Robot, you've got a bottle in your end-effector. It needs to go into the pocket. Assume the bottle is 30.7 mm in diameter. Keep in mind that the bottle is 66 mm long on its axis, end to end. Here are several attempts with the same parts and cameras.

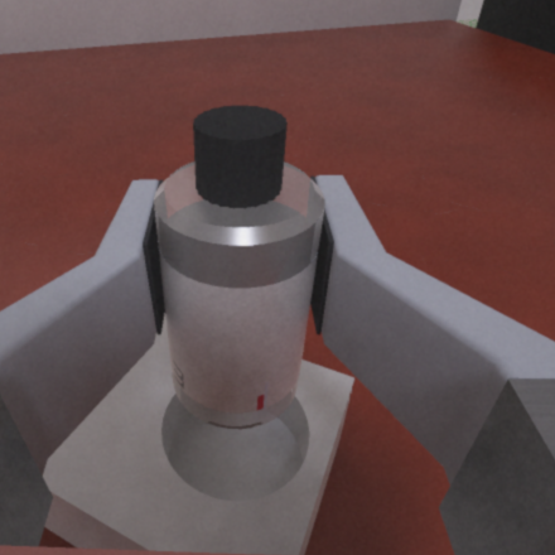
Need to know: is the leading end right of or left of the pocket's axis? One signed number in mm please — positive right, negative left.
0.0
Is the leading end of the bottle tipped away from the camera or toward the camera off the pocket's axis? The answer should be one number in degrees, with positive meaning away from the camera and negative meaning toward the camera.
0
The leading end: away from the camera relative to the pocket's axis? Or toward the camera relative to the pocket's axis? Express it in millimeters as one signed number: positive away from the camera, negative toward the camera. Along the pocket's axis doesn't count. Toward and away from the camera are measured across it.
-0.4
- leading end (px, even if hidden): (234, 378)

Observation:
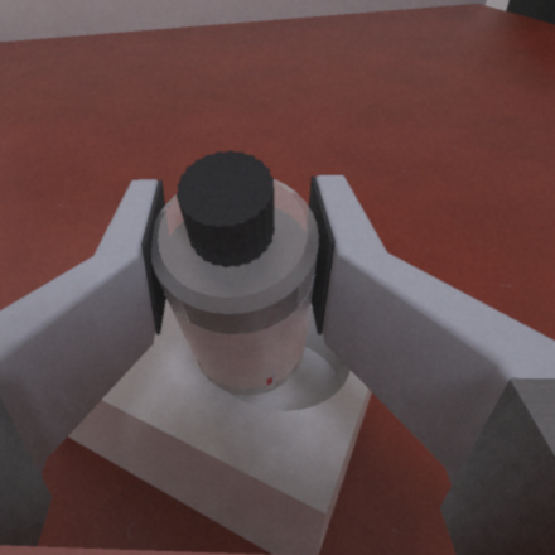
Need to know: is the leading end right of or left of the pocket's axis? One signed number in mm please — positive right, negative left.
-8.3
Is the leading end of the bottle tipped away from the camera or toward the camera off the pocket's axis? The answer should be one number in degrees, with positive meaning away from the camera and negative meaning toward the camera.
21
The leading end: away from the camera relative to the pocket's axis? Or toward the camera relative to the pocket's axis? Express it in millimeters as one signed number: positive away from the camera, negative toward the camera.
-2.4
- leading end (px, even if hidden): (247, 341)

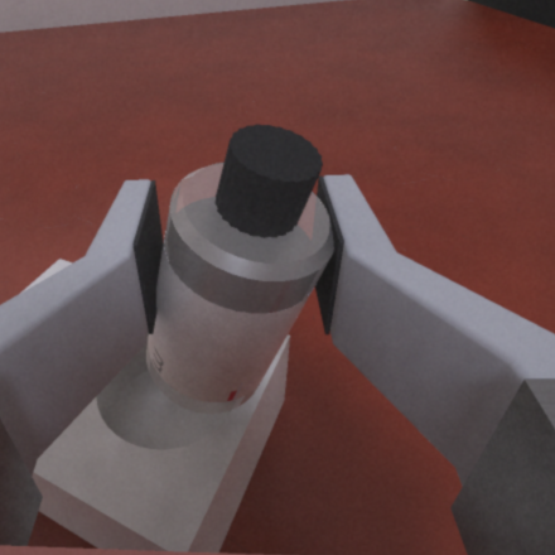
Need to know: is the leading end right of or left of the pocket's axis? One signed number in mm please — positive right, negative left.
10.5
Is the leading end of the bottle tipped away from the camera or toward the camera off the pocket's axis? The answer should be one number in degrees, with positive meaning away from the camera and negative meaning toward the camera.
10
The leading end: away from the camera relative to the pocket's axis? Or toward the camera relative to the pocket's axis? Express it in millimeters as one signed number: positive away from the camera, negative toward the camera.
-4.4
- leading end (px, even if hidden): (204, 360)

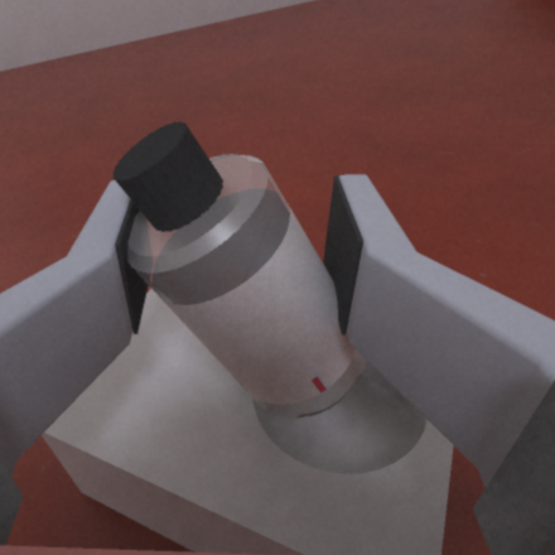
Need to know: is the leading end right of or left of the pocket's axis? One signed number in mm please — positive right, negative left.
-6.7
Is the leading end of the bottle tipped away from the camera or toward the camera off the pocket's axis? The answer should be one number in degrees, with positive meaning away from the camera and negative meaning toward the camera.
5
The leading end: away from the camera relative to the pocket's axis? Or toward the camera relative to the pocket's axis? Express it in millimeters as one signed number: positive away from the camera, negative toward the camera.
3.4
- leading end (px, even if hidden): (306, 362)

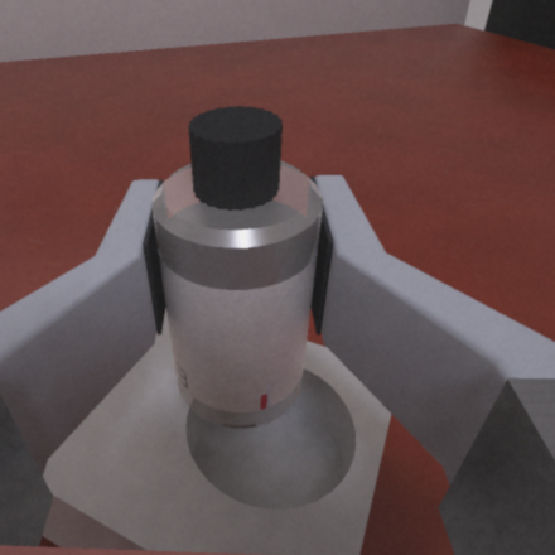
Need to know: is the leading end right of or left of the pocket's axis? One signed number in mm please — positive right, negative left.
-7.6
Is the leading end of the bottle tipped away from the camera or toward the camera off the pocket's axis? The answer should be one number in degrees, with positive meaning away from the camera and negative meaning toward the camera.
2
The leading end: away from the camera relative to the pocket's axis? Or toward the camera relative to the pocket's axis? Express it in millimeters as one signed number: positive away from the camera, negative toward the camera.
7.7
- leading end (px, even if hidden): (238, 377)

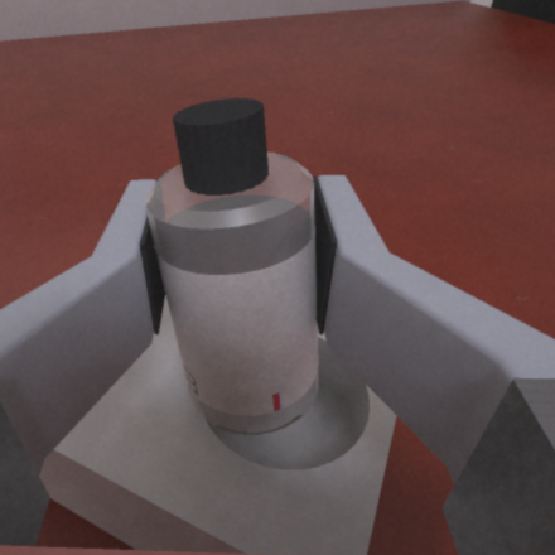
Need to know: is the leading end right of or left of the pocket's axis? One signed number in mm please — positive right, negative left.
-7.0
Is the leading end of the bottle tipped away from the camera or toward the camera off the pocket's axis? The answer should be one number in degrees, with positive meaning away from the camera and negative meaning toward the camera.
-5
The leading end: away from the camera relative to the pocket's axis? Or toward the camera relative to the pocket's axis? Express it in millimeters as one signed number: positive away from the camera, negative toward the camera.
-1.4
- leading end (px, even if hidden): (253, 385)

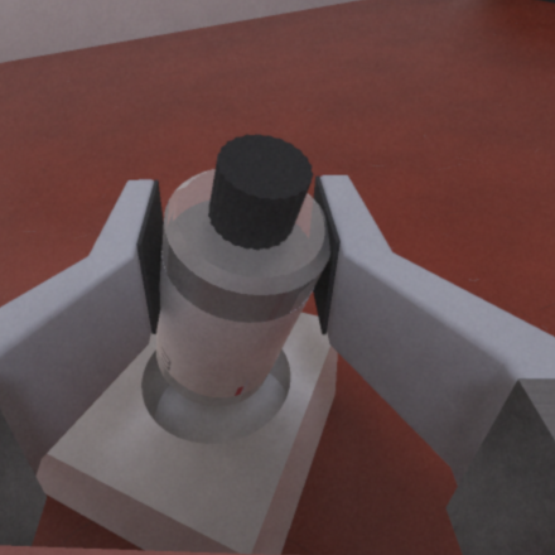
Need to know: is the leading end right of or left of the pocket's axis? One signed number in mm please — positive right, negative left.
0.5
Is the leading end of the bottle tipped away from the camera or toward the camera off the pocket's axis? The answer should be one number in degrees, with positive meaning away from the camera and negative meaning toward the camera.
16
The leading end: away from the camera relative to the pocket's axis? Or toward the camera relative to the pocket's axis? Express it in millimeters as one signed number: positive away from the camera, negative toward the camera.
2.3
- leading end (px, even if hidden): (213, 352)

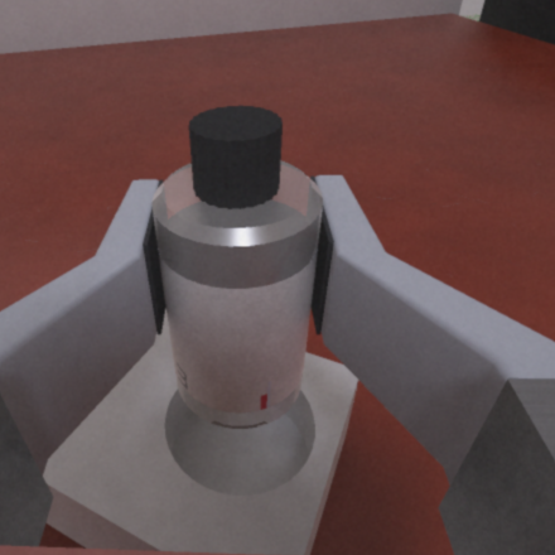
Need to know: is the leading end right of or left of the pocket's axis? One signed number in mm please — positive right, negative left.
0.0
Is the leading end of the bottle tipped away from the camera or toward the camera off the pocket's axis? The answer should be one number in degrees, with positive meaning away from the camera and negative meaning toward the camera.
0
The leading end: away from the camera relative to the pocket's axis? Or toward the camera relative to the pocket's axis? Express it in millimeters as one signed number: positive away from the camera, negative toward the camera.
0.0
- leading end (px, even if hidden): (238, 377)
